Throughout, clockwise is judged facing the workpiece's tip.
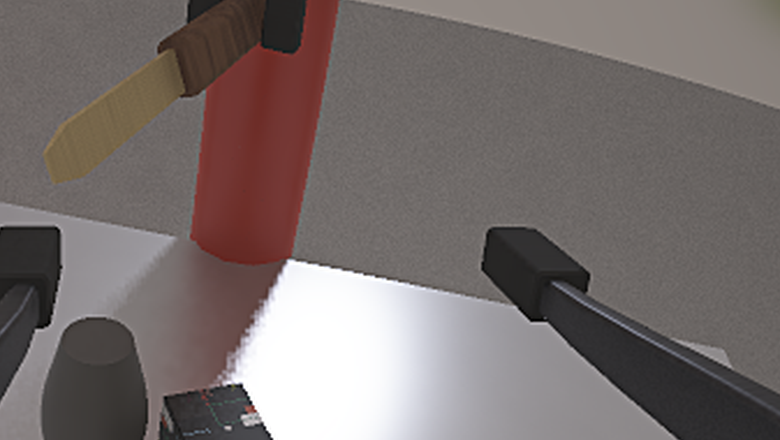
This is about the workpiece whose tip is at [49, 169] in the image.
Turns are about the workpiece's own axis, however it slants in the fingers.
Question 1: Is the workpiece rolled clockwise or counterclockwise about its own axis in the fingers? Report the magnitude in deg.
counterclockwise, 21.2°

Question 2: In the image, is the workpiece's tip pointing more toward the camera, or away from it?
toward
